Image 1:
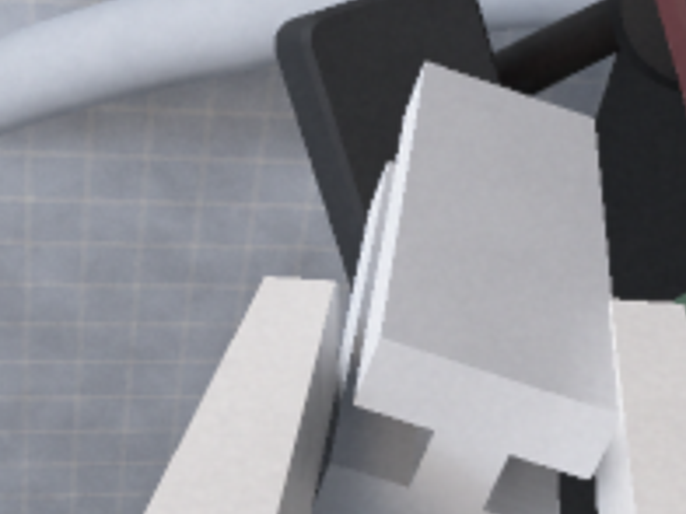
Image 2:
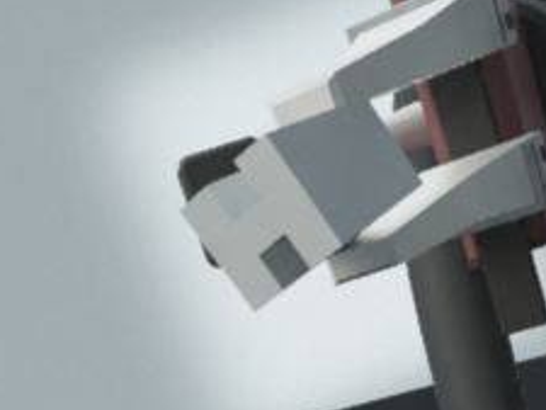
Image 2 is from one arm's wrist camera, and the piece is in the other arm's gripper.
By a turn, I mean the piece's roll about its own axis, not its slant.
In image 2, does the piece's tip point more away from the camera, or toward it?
Toward
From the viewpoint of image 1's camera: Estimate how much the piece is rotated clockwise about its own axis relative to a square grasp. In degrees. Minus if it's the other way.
16.8
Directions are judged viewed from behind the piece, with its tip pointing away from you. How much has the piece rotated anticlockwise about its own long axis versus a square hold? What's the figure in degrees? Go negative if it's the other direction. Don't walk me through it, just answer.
-16.8
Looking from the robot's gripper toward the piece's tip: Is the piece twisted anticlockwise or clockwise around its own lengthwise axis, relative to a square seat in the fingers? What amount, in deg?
Clockwise, 16.8 degrees
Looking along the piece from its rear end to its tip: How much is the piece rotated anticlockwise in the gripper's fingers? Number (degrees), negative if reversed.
-16.8
